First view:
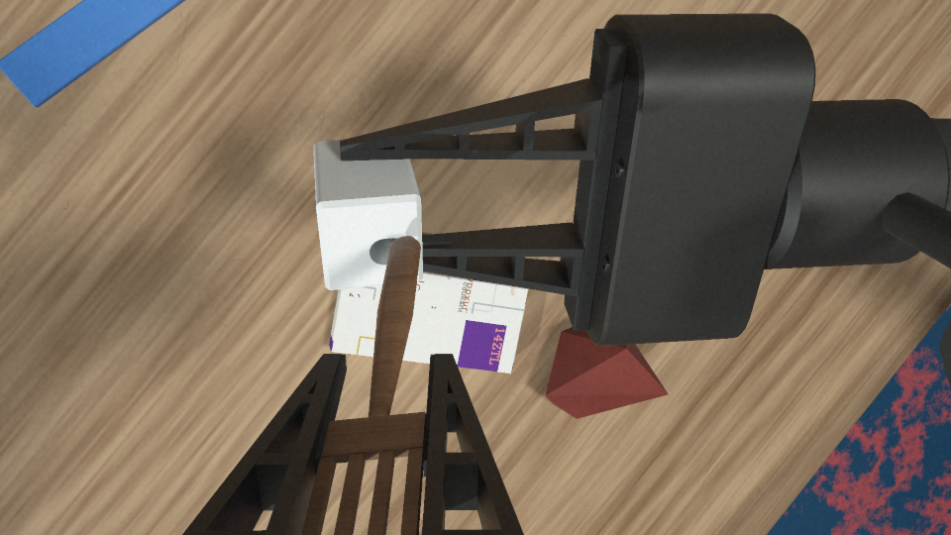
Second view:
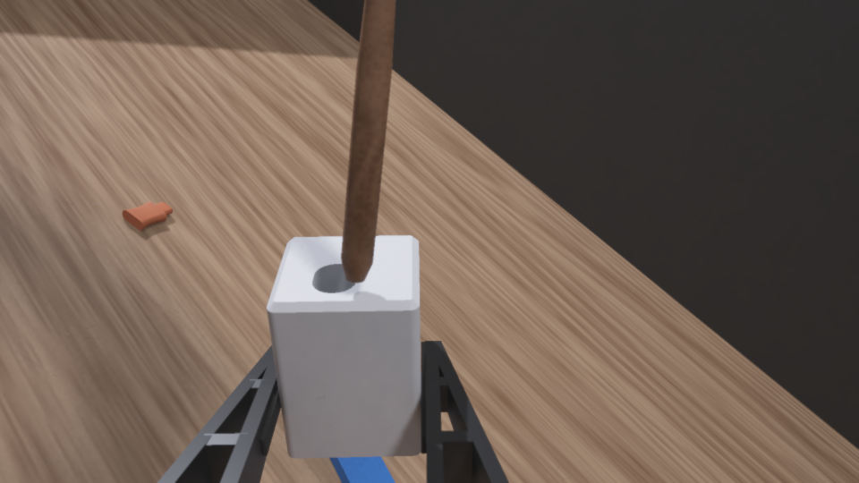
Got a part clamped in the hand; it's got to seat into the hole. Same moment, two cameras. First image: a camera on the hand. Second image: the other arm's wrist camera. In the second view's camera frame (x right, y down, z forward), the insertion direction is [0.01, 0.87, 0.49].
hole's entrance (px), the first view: [389, 251]
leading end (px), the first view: [406, 241]
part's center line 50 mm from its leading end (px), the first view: [391, 334]
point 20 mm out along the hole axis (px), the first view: [396, 291]
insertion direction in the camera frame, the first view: [-0.19, -0.55, 0.81]
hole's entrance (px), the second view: [335, 278]
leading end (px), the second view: [355, 277]
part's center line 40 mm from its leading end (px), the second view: [373, 73]
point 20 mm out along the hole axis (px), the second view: [327, 190]
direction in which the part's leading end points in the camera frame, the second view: [-0.12, 0.94, 0.32]
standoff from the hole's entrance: 3.1 mm
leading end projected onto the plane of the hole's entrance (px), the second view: [356, 290]
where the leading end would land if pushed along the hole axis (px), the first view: [405, 236]
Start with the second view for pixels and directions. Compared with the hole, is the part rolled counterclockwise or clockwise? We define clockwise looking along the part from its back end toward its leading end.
counterclockwise
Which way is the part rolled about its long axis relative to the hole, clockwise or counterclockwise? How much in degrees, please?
counterclockwise, 6.5°
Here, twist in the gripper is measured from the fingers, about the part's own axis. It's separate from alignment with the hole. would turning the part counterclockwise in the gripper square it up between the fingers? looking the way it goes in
no
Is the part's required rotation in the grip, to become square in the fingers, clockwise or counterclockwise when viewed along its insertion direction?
Clockwise
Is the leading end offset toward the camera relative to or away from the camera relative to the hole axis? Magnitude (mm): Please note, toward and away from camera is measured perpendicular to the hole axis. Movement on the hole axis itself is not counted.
toward, 5.4 mm
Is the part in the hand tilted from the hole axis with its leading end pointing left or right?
left
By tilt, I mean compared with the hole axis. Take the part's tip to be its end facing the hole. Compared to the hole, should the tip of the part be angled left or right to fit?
Right.
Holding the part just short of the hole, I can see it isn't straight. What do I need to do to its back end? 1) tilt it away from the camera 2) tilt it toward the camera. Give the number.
2
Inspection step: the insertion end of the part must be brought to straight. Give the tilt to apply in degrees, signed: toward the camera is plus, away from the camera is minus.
-9.4°
